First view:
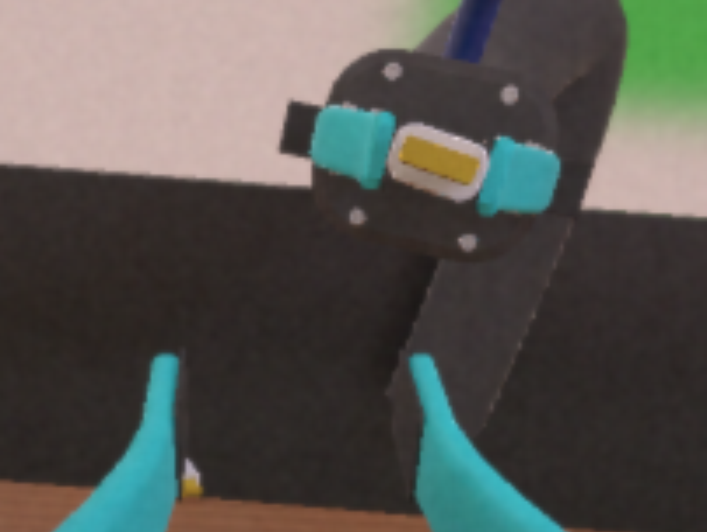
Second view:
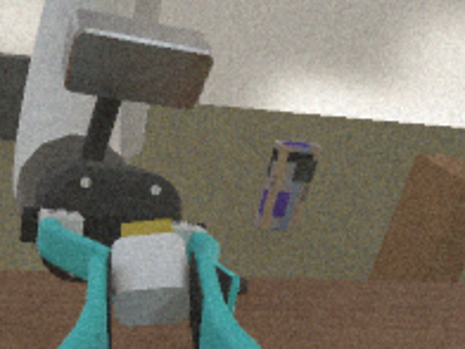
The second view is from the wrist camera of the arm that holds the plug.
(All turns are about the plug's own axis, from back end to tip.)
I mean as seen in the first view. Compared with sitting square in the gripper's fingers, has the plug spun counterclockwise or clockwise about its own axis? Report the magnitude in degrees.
clockwise, 7°

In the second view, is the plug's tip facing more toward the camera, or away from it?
away

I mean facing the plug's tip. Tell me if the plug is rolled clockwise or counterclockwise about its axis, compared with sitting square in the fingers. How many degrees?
clockwise, 7°
